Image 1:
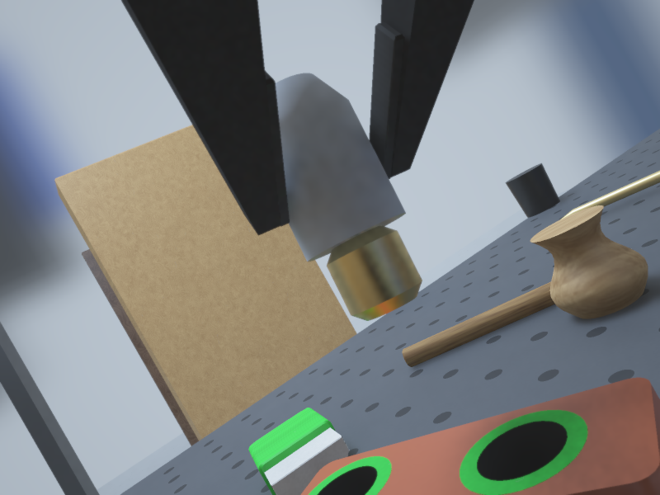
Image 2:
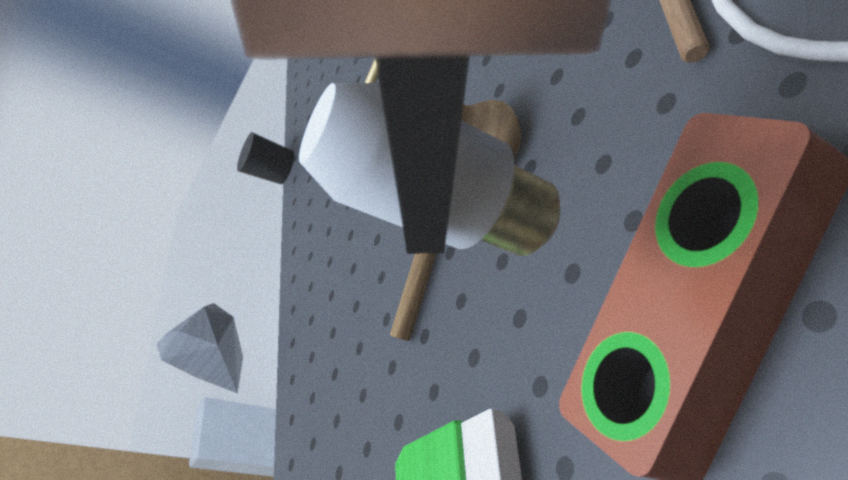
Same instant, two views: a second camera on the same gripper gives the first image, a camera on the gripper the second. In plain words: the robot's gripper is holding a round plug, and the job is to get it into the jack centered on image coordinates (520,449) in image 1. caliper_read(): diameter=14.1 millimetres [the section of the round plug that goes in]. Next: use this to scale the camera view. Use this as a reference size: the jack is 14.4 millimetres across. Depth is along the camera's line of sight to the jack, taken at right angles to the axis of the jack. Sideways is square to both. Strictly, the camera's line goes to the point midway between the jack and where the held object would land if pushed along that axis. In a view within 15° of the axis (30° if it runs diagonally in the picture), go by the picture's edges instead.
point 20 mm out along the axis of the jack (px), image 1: (455, 333)
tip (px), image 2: (541, 222)
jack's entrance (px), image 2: (702, 214)
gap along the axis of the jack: 25.4 mm
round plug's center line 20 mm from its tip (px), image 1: (341, 207)

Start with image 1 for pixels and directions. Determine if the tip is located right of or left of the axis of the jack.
left

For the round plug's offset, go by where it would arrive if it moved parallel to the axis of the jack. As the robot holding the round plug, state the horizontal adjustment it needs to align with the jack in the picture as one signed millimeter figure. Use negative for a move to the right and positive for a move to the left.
-7.0 mm
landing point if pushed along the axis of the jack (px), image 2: (634, 261)

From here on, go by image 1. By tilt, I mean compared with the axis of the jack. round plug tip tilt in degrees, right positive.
-2.9
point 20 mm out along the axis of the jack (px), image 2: (631, 175)

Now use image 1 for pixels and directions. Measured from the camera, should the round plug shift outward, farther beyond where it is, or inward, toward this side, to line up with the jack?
Inward
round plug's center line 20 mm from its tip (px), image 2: (448, 181)
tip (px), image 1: (391, 308)
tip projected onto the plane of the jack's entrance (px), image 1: (461, 432)

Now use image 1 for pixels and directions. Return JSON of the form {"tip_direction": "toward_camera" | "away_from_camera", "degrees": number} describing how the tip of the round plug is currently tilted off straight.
{"tip_direction": "toward_camera", "degrees": 4.4}

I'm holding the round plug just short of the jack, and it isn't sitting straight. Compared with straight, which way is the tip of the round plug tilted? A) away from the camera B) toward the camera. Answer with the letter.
B
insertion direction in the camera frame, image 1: [0.49, 0.87, 0.01]

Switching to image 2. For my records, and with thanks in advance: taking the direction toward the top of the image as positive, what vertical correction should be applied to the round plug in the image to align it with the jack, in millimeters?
+13.7 mm
